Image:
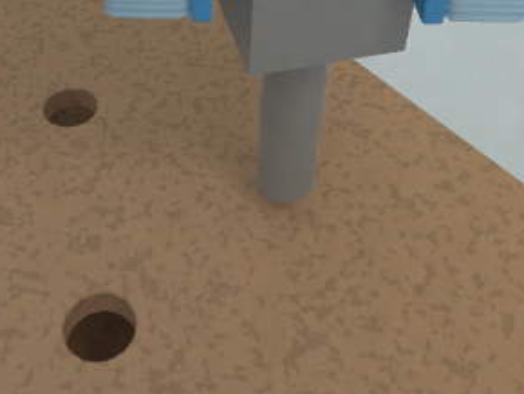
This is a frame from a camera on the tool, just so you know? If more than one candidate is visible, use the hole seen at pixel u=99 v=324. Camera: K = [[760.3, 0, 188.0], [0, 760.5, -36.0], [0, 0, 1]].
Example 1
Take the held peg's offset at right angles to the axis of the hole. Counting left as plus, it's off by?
-27.6 mm
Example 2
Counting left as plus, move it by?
27.6 mm
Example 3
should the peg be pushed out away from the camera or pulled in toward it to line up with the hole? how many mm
pulled in toward the camera, 22.5 mm
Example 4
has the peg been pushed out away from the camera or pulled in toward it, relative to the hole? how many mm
pushed out away from the camera, 22.5 mm
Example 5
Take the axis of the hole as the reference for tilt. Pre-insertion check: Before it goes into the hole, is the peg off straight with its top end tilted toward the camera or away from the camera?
Its top end is tilted 2° toward the camera.
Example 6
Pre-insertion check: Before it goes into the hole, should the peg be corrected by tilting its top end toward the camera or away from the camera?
Its top end should be tilted 2° away from the camera.
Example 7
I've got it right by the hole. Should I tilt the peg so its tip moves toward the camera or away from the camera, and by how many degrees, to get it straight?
Tip toward the camera, 2°
